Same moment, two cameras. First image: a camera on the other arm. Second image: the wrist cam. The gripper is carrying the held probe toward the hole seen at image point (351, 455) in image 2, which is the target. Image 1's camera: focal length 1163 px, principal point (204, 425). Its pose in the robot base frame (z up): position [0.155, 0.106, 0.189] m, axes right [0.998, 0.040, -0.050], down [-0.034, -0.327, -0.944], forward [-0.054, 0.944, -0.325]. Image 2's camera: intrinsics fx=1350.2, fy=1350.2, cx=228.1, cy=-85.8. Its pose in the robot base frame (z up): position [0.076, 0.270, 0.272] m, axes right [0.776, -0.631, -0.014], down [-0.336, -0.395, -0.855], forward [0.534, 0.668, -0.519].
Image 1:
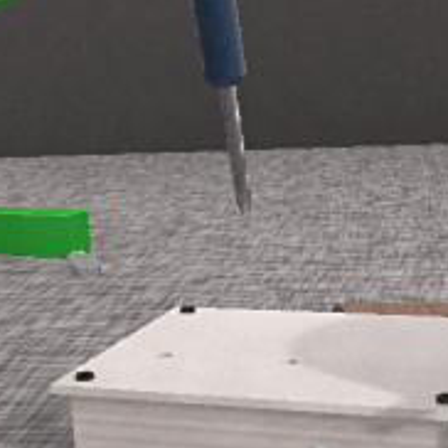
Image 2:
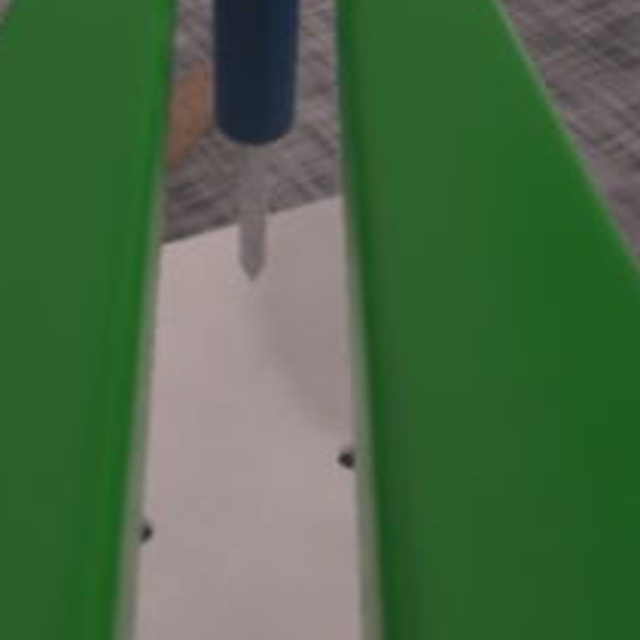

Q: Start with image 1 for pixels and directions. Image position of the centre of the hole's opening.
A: (288, 362)
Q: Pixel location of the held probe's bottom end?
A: (247, 224)
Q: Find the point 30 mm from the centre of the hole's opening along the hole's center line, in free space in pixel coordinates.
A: (284, 224)
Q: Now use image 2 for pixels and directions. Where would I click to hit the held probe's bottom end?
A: (252, 282)
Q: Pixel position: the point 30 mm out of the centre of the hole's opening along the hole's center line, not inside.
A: (360, 294)
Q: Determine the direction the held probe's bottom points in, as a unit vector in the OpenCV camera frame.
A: [0.00, 0.75, 0.67]
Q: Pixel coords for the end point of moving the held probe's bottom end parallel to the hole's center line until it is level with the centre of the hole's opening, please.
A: (253, 434)
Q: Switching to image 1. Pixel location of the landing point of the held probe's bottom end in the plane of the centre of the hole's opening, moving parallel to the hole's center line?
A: (252, 350)
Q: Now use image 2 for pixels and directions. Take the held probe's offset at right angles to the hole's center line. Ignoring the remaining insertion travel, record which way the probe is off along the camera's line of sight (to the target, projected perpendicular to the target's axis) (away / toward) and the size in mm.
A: Away, 2.6 mm
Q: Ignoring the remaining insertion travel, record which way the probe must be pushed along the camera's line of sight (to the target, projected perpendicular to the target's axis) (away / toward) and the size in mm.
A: Toward, 2.6 mm
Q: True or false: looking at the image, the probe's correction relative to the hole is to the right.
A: True
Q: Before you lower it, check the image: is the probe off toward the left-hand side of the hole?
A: Yes
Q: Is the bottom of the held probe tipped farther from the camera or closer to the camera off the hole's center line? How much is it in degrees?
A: 10° farther
